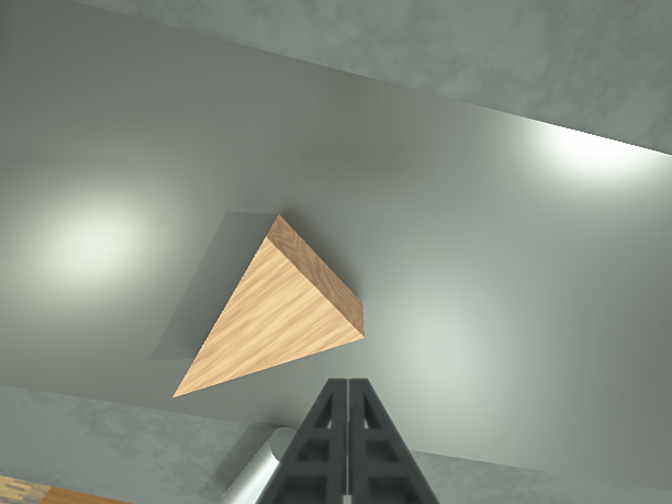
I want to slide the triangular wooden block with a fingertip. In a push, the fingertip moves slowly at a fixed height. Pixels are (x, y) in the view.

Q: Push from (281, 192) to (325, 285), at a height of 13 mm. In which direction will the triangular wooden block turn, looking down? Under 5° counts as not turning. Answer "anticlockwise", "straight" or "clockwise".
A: clockwise

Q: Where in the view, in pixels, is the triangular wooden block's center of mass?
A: (271, 312)

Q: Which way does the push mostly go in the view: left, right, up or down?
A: down
